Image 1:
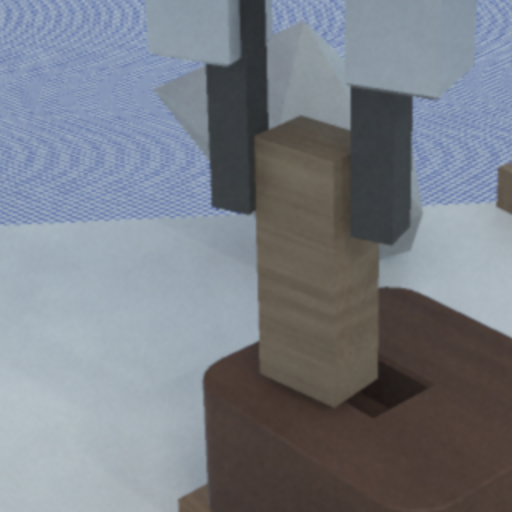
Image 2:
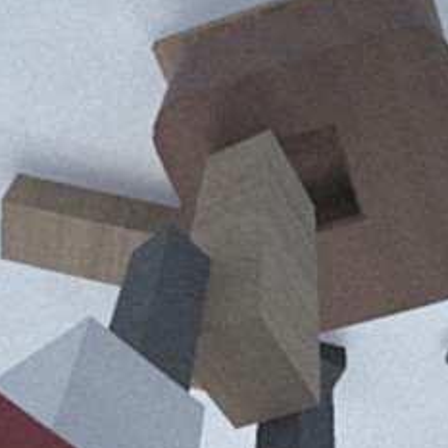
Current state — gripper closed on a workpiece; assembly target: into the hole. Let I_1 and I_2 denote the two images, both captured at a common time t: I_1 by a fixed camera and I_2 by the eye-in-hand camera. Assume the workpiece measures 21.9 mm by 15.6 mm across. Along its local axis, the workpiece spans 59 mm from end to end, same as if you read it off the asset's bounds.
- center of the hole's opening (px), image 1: (363, 377)
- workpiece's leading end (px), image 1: (318, 375)
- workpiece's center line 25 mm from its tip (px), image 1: (317, 278)
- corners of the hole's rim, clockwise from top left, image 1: (298, 370), (354, 343), (429, 384), (373, 415)
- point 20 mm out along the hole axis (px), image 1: (363, 301)
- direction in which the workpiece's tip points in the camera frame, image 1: [0.03, 0.92, 0.40]
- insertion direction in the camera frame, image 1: [0.03, 0.91, 0.40]
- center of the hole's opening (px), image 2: (308, 184)
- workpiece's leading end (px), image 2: (261, 182)
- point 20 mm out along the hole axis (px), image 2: (309, 236)
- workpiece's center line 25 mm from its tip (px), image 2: (256, 249)
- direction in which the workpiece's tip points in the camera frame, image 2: [0.10, -0.46, 0.88]
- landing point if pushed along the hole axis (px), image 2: (261, 177)
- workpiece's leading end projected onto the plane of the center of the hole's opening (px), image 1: (318, 383)
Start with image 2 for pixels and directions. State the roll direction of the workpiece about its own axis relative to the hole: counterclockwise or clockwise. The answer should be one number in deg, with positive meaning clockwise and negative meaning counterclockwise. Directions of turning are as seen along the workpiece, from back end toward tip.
-7.5
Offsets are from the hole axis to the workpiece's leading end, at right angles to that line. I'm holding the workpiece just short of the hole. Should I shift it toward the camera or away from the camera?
I should shift it away from the camera.
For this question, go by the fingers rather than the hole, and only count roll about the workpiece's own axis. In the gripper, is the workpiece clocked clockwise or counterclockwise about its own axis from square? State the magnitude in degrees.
clockwise, 13.7 degrees
